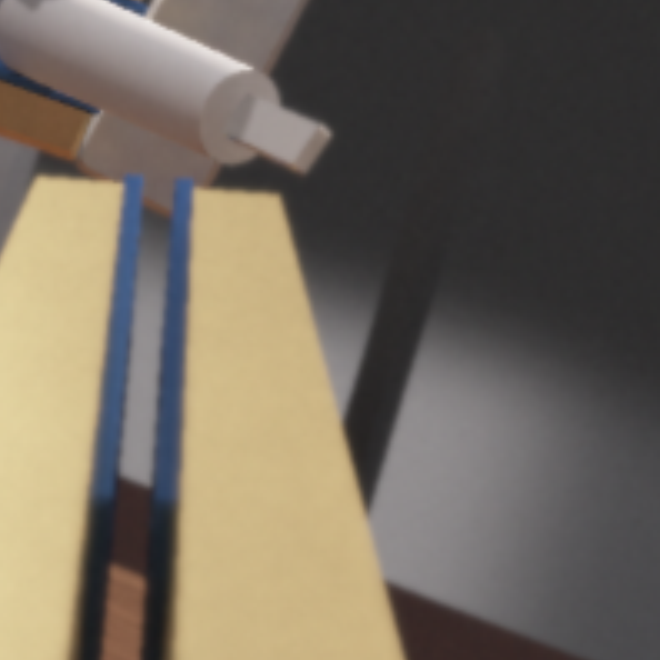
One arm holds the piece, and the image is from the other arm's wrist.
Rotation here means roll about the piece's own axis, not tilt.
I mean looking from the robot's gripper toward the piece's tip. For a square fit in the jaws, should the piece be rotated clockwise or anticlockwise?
Clockwise
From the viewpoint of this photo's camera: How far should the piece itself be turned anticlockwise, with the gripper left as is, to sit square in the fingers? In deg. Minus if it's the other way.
16.3
